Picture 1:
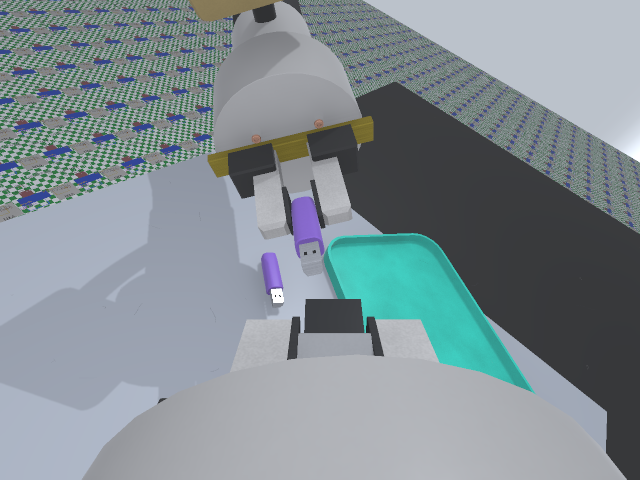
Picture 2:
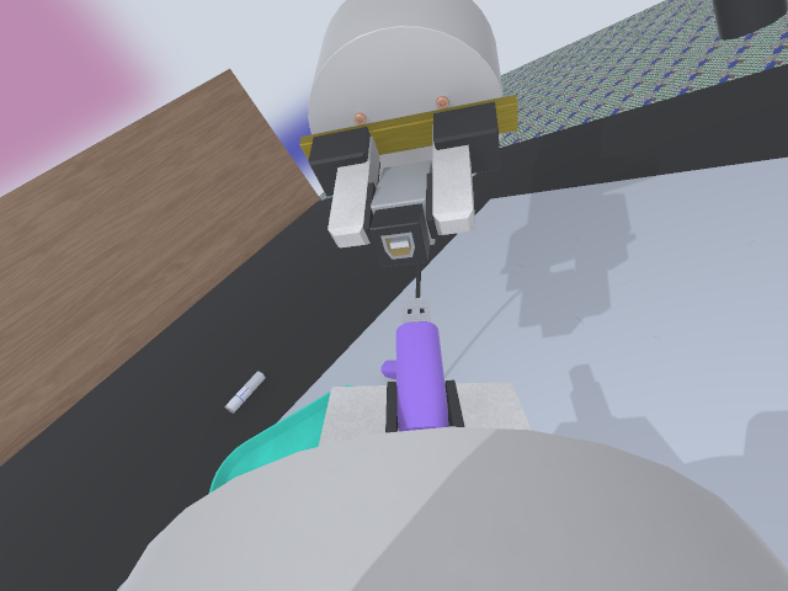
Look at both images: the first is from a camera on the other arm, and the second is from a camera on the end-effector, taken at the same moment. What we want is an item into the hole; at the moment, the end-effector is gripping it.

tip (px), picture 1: [313, 269]
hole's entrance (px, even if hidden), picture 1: [332, 313]
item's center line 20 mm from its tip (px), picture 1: [308, 237]
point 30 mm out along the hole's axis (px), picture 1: [330, 249]
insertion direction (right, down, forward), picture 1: [0.00, 0.67, -0.74]
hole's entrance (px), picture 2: [399, 246]
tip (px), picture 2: [415, 306]
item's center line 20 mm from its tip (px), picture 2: [418, 358]
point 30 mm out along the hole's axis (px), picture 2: [387, 304]
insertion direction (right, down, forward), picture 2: [0.12, -0.64, 0.76]
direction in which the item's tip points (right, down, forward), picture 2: [-0.01, -0.67, 0.75]
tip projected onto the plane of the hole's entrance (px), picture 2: [421, 258]
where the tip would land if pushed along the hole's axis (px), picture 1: [311, 324]
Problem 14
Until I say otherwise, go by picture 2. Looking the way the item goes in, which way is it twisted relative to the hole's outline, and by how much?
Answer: Clockwise, 9.2°
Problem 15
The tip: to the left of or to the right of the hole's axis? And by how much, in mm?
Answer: right, 8.3 mm
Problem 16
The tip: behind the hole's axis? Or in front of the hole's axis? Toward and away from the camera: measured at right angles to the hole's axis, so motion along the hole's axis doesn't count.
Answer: behind
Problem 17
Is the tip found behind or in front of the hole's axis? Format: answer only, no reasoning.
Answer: behind
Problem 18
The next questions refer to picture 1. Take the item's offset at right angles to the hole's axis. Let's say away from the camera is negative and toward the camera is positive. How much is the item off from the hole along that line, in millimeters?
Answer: -5.8 mm
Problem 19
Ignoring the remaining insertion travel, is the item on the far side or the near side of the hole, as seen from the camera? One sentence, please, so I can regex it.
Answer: It is on the far side.
